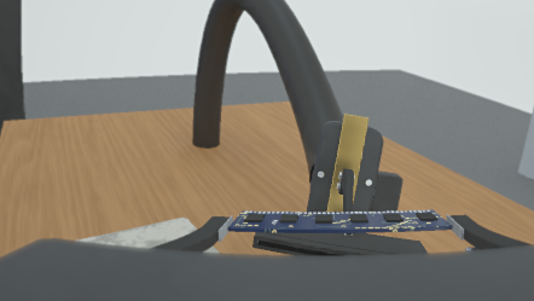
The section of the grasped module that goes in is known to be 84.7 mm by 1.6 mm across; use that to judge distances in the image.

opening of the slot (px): (345, 257)
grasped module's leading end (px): (338, 213)
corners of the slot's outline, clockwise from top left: (260, 240), (428, 266), (427, 271), (259, 245)
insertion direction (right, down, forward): [0.00, -0.01, 1.00]
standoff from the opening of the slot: 14 mm
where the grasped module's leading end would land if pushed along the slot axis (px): (337, 206)

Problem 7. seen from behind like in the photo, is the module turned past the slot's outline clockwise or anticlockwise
anticlockwise

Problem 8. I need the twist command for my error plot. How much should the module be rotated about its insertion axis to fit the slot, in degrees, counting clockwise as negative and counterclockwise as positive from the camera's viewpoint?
-10°

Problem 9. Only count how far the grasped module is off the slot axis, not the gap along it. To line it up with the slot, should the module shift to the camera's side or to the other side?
the other side

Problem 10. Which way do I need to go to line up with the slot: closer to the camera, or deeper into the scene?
Deeper into the scene.

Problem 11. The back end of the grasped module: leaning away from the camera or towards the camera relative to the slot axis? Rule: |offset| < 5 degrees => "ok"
ok
